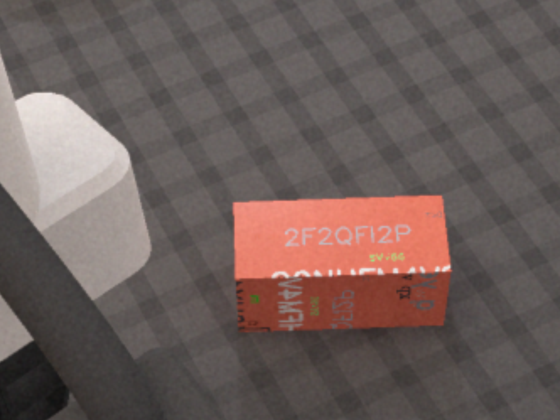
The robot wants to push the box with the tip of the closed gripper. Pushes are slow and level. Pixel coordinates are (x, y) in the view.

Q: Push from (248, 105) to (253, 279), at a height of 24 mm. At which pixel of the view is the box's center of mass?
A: (339, 264)

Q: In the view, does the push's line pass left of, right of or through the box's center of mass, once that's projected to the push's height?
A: Left of it

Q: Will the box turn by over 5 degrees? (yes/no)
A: yes
